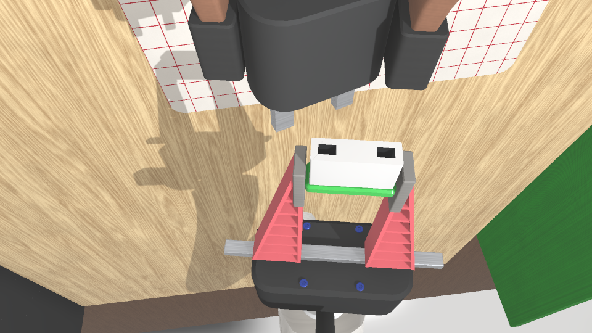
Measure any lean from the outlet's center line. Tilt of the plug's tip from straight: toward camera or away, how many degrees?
Toward, 3°
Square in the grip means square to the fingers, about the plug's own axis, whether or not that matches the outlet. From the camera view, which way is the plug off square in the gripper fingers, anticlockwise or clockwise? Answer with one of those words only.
anticlockwise
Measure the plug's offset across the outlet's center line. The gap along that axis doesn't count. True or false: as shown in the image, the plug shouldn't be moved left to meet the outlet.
True
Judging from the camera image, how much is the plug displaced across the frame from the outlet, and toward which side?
17.2 mm toward the left
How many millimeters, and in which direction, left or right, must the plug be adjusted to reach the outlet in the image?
17.2 mm, right
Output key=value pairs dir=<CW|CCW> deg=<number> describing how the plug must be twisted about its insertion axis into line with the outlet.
dir=CW deg=30
